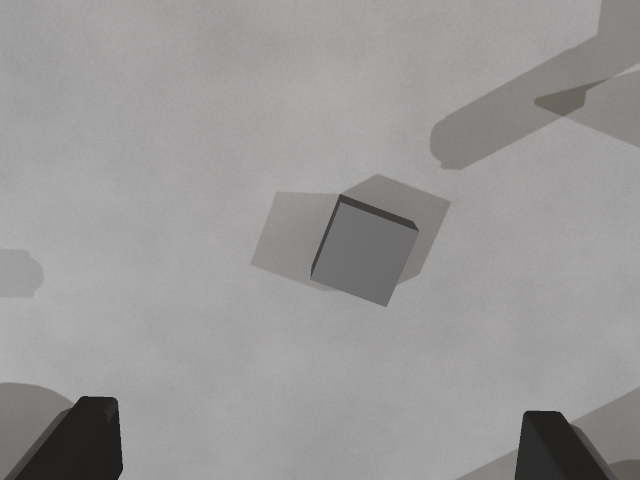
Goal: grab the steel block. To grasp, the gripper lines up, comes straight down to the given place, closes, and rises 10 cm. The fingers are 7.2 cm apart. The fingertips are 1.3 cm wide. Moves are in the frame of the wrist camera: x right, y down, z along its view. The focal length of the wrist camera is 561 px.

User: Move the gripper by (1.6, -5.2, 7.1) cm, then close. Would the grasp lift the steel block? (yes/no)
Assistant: no

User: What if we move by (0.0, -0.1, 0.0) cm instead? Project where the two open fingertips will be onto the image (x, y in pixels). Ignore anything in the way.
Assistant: (121, 427) and (517, 440)

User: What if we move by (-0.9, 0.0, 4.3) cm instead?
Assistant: (146, 377) and (425, 386)

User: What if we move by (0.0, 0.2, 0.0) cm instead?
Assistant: (121, 447) and (517, 460)

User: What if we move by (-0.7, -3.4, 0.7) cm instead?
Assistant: (99, 247) and (470, 258)

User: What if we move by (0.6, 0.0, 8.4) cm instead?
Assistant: (228, 346) and (445, 353)

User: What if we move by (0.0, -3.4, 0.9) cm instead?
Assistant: (137, 247) and (501, 258)

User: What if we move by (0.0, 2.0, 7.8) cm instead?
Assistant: (207, 414) and (431, 421)
